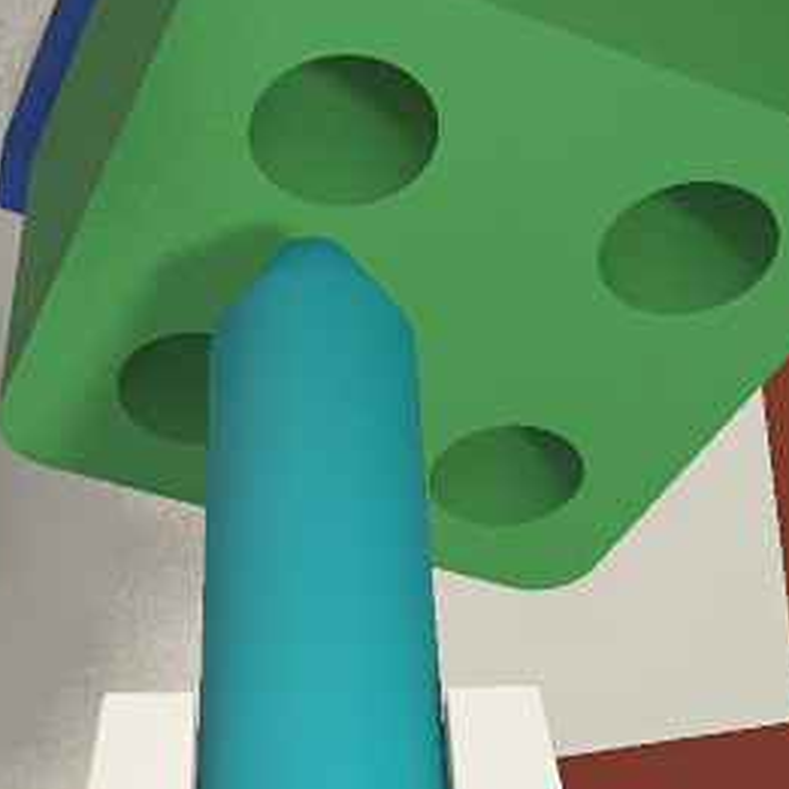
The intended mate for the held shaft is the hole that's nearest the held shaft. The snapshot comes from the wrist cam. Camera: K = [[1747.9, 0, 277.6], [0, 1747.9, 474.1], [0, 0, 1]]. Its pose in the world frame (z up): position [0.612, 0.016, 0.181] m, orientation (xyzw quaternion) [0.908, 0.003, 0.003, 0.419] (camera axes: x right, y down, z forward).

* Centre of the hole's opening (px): (343, 133)
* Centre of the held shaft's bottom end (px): (311, 265)
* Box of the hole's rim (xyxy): [248, 54, 438, 206]
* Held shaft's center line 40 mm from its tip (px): (319, 641)
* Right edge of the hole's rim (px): (439, 130)
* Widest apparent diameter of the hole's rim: 191 px
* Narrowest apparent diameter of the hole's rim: 151 px
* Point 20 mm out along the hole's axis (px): (350, 286)
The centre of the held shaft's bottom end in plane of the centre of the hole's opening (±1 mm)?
No
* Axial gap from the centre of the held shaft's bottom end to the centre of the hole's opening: 13 mm
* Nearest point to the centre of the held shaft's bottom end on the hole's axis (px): (347, 230)
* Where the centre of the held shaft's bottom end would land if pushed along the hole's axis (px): (309, 169)
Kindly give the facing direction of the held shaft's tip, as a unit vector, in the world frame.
[0.00, 0.00, -1.00]
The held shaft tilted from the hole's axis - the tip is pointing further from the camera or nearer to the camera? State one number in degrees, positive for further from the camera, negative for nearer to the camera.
0
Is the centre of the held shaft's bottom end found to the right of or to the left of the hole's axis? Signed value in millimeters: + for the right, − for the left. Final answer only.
-3
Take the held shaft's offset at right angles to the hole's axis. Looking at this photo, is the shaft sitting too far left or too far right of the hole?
It's sitting too far left.
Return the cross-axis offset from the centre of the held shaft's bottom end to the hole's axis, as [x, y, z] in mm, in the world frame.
[3.0, 4.1, 0.0]
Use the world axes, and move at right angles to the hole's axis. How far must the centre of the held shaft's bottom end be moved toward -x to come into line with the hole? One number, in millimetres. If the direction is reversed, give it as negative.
-3
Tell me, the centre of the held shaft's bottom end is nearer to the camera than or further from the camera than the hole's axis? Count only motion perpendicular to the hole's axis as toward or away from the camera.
Further
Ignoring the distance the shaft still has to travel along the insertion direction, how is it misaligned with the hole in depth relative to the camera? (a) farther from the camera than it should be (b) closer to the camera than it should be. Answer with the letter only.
a
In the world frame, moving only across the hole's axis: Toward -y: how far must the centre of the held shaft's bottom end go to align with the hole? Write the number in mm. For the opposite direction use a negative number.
-4
